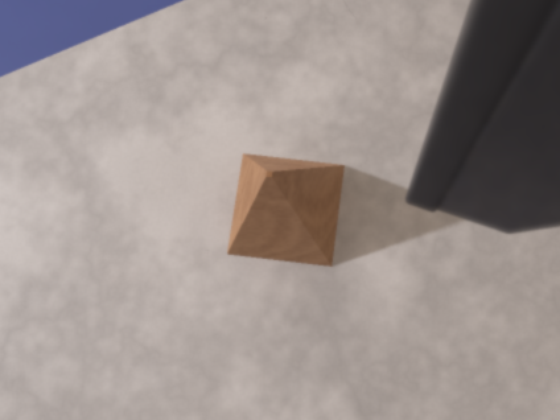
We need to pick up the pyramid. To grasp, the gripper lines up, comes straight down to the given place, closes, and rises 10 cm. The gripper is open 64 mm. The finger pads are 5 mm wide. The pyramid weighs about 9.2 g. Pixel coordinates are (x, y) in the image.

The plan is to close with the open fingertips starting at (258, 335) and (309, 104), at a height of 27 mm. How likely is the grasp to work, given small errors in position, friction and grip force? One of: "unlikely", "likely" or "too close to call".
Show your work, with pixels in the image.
Way in: clear.
The fingers overlap it by 13 mm from their tips.
Width at the pads: 11 mm
Once gripped, the pads press on it about 20° from head-on.
Weight: about 9.2 g
Center of mass: (282, 201), 4 mm horizontally from the middle of where it's gripped
The pads can hold that.
Answer: likely
